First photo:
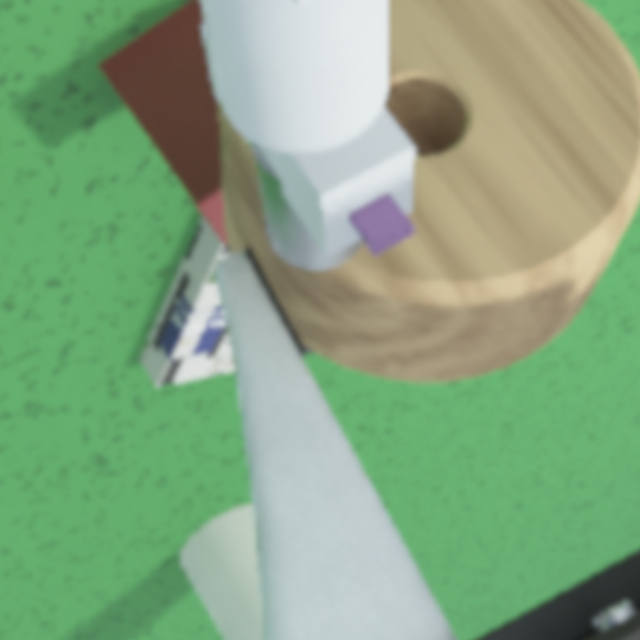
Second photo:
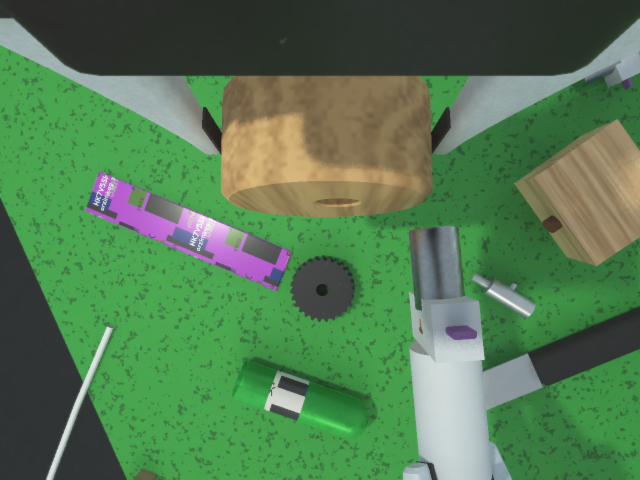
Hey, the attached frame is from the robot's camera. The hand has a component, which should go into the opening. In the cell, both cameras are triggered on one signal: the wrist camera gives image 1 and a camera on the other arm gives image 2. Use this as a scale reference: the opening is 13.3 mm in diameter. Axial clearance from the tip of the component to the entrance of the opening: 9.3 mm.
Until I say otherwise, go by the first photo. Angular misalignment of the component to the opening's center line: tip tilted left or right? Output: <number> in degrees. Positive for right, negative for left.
5
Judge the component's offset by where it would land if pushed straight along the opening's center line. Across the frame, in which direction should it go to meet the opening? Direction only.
right
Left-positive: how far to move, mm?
-11.3 mm
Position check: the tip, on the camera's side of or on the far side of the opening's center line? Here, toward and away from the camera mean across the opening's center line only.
Camera's side
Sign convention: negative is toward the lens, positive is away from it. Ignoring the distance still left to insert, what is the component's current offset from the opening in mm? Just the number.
-26.0
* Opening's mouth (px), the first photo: [420, 113]
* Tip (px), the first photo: [317, 227]
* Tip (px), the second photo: [432, 228]
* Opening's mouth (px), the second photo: [337, 203]
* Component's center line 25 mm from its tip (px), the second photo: [441, 323]
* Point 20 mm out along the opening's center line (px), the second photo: [337, 269]
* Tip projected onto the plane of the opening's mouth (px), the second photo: [432, 193]
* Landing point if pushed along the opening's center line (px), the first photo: [314, 262]
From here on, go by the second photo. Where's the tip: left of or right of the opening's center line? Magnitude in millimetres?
26.5 mm right
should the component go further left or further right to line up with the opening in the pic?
further left
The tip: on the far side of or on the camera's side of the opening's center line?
Camera's side
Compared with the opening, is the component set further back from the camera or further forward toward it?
Further forward
